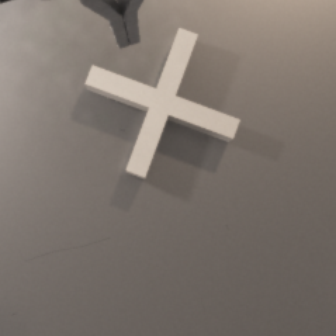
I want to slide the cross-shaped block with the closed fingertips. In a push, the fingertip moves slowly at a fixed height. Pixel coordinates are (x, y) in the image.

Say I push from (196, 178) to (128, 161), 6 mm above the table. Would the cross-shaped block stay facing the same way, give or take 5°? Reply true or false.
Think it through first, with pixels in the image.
In the image, it goes mostly left.
The center of mass is at (161, 104).
The push's line passes below the center of mass.
Pushing left, below the center of mass, turns it clockwise.
Answer: false
